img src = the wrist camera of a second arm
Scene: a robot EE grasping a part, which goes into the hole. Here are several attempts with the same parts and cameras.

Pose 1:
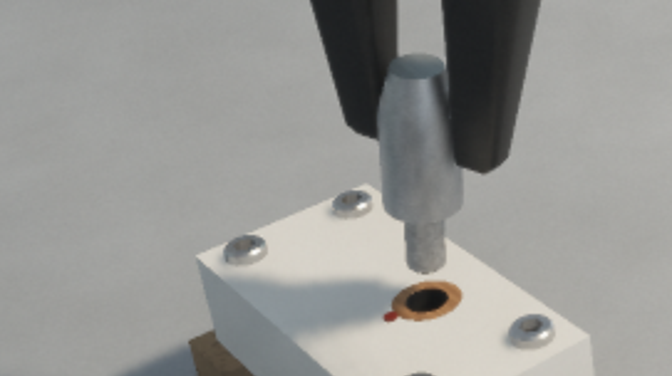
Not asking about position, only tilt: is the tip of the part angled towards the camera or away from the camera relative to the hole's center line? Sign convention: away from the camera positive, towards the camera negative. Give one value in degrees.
4.6
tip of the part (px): (426, 266)
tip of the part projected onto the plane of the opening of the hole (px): (431, 295)

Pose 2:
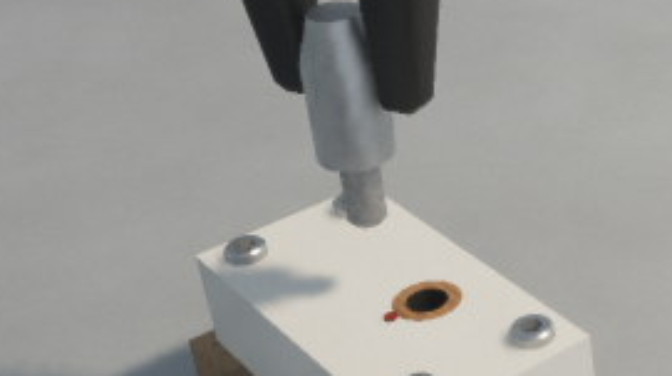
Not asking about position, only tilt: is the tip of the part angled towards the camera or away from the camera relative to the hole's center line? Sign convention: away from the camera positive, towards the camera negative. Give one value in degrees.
0.0
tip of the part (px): (368, 221)
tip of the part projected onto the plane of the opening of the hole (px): (380, 284)

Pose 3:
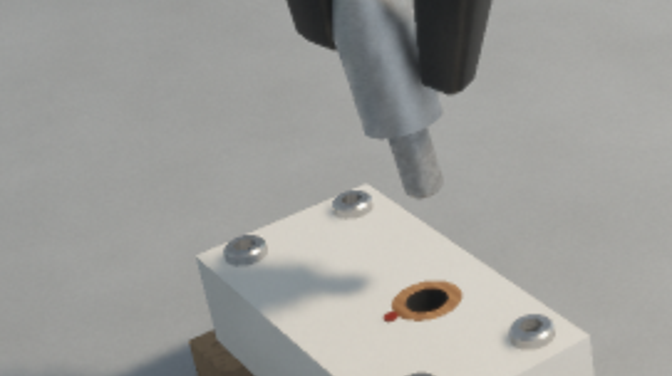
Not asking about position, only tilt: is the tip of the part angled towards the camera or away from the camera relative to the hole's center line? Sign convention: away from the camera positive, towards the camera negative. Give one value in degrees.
-6.4
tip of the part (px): (426, 192)
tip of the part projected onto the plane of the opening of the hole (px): (441, 283)

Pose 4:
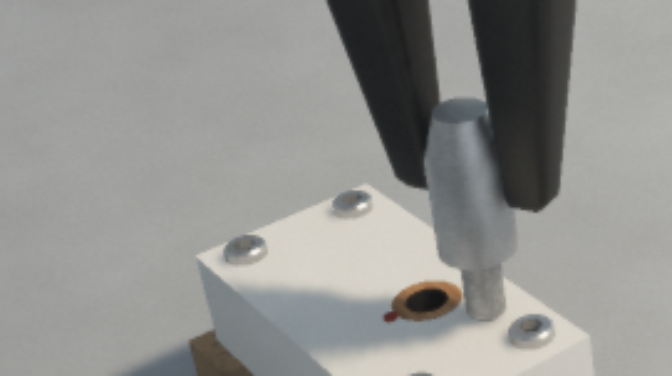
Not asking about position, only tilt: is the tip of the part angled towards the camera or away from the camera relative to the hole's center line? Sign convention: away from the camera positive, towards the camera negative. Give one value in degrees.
1.1
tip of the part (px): (487, 313)
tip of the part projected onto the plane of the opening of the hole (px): (487, 314)

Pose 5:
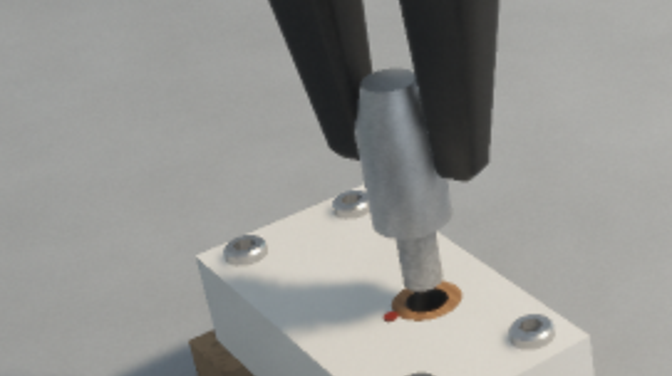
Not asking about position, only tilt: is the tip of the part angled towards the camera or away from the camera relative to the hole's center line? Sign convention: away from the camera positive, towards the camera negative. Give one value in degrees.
0.0
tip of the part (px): (424, 284)
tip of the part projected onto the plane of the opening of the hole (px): (426, 300)

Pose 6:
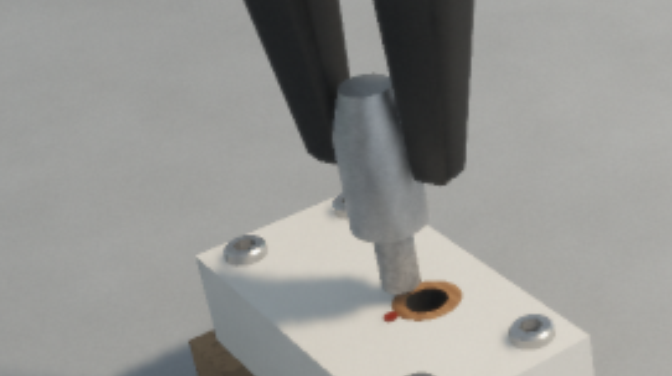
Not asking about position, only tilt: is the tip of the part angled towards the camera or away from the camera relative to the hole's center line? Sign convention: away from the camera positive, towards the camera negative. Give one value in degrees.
0.0
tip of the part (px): (402, 287)
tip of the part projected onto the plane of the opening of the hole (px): (403, 295)

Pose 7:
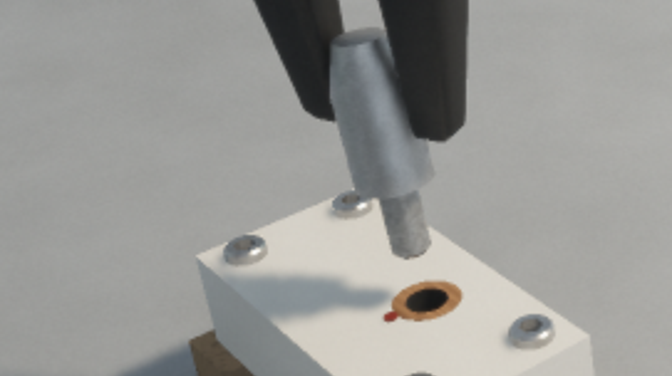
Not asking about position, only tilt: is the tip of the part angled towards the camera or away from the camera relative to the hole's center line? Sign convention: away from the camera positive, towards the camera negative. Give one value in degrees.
-6.6
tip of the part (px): (412, 252)
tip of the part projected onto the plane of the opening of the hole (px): (421, 298)

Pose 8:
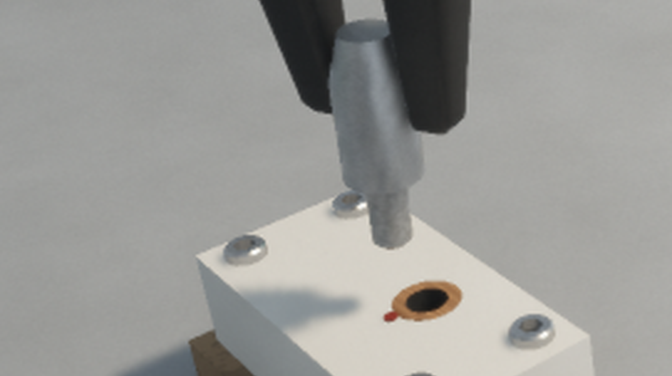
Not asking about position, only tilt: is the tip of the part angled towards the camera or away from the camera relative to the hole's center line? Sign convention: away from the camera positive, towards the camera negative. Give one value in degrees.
1.7
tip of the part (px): (393, 241)
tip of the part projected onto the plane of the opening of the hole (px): (405, 305)
